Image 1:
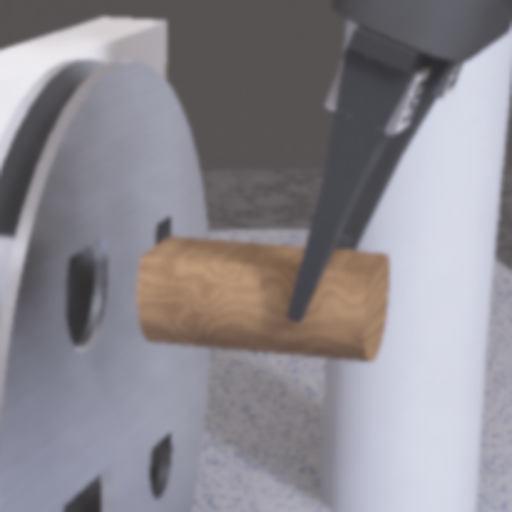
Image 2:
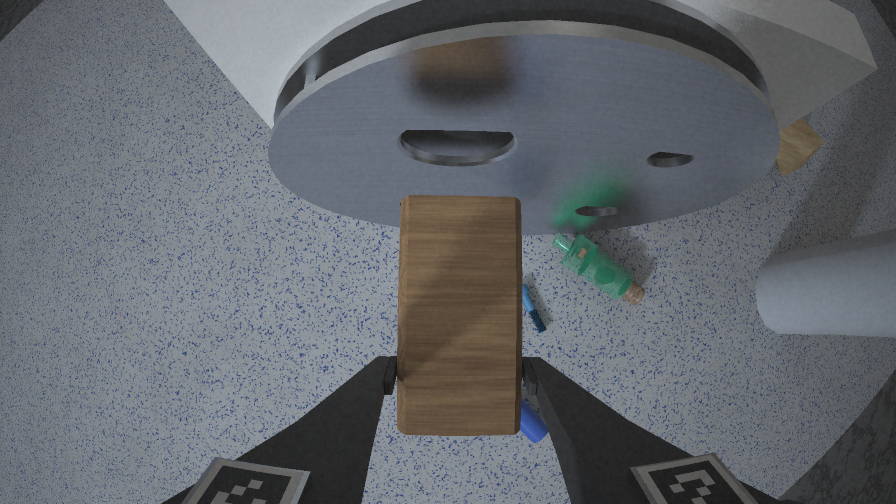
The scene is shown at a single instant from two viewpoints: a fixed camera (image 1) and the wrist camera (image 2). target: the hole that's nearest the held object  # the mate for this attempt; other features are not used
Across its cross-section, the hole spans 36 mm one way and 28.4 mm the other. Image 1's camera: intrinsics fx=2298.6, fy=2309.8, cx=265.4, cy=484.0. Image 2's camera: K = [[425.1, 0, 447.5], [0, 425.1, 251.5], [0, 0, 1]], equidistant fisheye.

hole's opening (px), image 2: (457, 145)
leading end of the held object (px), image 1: (155, 280)
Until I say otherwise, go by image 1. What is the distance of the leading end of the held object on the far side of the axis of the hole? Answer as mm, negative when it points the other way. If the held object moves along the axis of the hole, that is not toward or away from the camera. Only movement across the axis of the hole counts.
+0.3
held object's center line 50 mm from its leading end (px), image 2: (459, 377)
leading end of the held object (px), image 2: (460, 205)
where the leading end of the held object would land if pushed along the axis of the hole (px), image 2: (461, 142)
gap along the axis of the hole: 20.3 mm
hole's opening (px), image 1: (87, 285)
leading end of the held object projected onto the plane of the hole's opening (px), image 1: (88, 275)
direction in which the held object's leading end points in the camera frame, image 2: [0.01, -0.99, 0.15]
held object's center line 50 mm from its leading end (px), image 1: (326, 295)
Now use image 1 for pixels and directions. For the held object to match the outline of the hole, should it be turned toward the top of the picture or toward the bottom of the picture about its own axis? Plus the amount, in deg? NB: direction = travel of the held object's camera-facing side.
0°
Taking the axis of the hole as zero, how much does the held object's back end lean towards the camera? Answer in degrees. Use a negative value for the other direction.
0
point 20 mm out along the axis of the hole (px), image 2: (457, 206)
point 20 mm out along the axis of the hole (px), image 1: (153, 291)
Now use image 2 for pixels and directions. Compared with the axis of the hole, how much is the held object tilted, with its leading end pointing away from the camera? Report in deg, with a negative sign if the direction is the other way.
0
